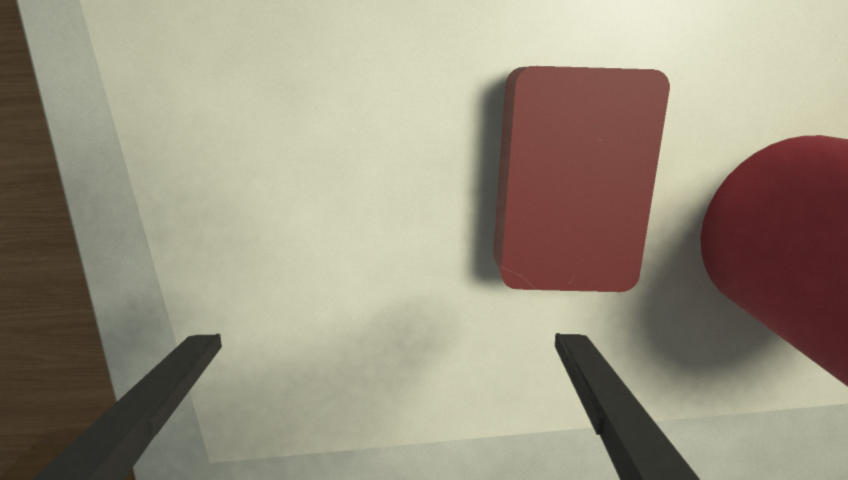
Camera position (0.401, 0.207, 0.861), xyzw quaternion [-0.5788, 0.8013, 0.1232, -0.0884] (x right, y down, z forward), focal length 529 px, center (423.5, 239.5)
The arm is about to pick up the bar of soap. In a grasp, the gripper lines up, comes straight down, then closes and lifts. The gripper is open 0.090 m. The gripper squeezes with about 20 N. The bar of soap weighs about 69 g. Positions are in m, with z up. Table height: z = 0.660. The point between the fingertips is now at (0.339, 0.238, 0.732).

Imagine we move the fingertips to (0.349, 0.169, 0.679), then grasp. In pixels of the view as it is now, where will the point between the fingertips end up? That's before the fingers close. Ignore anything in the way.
(575, 186)

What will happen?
It's held firmly, and lifts cleanly.

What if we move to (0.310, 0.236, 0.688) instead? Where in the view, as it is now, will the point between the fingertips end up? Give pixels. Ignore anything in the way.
(427, 348)

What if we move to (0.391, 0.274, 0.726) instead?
(189, 196)
